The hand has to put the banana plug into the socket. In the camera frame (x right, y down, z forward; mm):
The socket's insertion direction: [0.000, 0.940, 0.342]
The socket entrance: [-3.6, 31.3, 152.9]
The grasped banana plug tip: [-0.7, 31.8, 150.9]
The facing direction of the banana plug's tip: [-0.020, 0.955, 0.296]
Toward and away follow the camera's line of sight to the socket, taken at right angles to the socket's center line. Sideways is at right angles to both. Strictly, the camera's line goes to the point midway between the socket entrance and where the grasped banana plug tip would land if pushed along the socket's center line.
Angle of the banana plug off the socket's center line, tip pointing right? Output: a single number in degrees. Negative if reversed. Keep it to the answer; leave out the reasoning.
-1.2
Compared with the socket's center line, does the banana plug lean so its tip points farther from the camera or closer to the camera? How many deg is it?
closer, 2.8°
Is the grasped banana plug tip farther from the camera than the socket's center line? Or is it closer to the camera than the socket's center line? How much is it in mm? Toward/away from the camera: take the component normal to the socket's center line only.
closer, 2 mm
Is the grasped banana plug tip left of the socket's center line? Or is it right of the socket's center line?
right
